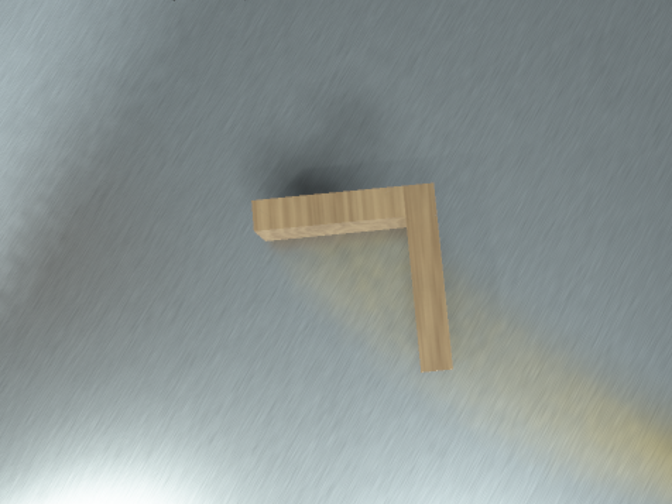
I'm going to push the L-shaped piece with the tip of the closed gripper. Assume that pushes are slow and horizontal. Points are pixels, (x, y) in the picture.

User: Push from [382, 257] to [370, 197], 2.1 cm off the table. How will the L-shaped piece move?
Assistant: It slides along with almost no turn.
